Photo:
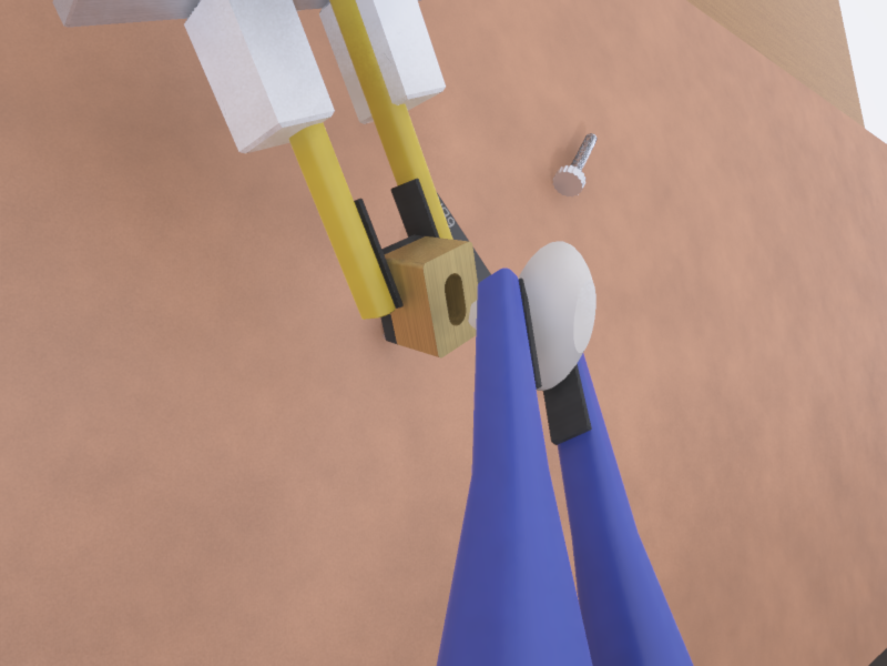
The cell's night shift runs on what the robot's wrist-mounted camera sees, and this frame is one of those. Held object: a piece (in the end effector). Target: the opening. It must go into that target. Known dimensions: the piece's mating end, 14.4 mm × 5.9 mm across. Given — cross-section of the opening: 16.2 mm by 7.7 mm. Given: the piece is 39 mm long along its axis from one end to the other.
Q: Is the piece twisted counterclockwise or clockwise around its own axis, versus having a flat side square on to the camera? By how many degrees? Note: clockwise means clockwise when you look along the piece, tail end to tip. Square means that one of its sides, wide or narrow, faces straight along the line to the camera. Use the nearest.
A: clockwise, 11°

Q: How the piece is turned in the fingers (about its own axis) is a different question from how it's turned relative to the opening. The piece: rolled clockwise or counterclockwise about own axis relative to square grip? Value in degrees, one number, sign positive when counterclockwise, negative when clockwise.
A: 22

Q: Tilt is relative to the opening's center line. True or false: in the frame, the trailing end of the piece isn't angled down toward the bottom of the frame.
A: True

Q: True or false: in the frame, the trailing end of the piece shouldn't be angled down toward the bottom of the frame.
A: False

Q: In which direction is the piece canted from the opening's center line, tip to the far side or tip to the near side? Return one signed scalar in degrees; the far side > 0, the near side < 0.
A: 11

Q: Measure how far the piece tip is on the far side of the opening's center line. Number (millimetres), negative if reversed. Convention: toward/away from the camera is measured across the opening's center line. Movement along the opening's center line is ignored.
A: -1.7

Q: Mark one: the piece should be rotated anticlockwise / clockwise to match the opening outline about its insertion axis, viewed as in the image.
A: anticlockwise
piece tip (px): (473, 313)
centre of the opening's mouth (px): (455, 299)
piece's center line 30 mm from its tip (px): (555, 315)
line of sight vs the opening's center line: 50°
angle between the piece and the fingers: 54°
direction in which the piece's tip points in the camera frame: [-0.61, -0.04, 0.79]
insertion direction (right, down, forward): [-0.73, -0.20, 0.65]
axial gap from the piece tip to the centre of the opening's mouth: 8.9 mm
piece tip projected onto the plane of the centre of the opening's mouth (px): (449, 308)
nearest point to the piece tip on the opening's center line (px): (479, 304)
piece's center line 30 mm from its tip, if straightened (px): (567, 335)
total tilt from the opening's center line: 14°
